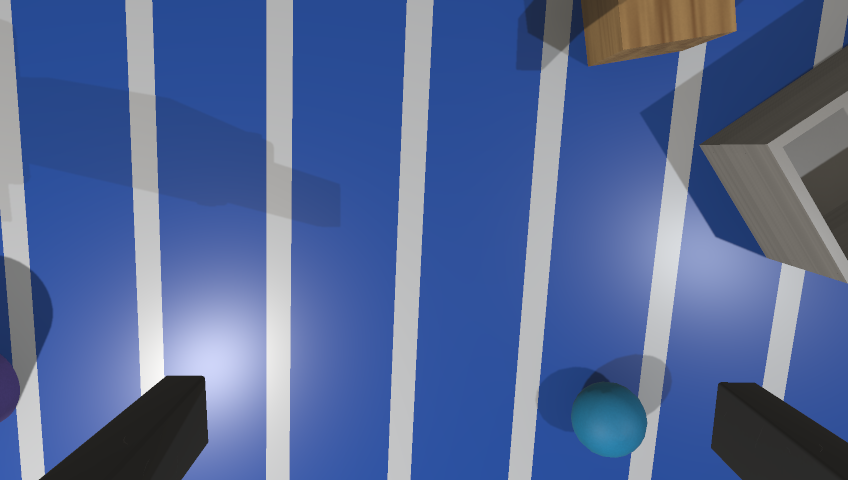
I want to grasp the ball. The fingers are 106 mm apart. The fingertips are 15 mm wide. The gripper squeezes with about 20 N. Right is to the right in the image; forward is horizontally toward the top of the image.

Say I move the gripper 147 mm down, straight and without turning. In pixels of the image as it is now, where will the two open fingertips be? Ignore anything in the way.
(325, 263) and (549, 266)

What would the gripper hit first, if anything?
The table

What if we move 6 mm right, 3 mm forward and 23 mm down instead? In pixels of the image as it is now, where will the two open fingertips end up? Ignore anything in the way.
(263, 353) and (688, 359)

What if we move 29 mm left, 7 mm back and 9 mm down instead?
(95, 419) and (563, 424)

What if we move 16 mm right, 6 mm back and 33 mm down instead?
(314, 375) and (707, 379)

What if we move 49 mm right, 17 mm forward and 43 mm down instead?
(437, 281) and (810, 287)

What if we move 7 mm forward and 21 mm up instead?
(155, 428) and (785, 435)

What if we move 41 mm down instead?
(263, 341) and (638, 346)

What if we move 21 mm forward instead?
(199, 311) and (723, 318)

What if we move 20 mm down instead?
(237, 372) and (671, 377)
